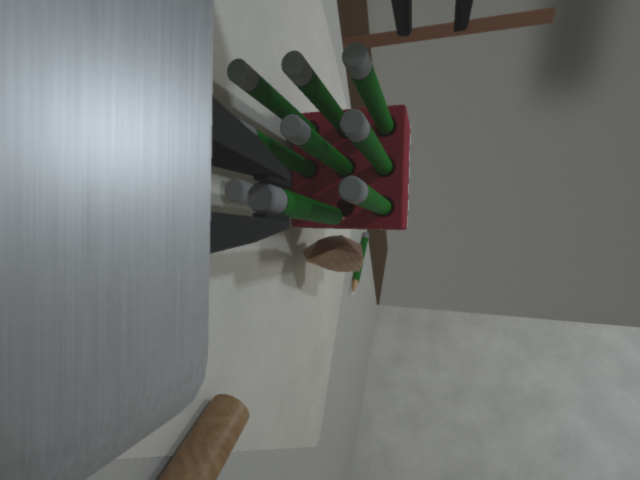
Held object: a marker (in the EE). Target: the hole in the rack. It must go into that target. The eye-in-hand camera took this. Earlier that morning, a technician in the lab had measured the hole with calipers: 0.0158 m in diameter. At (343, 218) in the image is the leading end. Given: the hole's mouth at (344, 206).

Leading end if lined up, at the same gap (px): (341, 205)
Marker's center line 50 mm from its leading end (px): (326, 214)
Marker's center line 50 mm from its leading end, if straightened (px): (325, 215)
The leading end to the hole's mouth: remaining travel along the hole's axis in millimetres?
Can't tell exactly when looking along the axis: probably 5 to 36 mm. A side view would settle it.
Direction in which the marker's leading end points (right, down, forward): [0.29, 0.00, 0.96]
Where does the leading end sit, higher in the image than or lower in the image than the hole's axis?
Lower
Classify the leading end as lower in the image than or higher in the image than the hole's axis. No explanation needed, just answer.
Lower
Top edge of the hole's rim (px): (344, 197)
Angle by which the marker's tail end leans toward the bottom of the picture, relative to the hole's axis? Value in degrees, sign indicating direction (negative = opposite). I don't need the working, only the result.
-1
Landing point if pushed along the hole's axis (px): (346, 219)
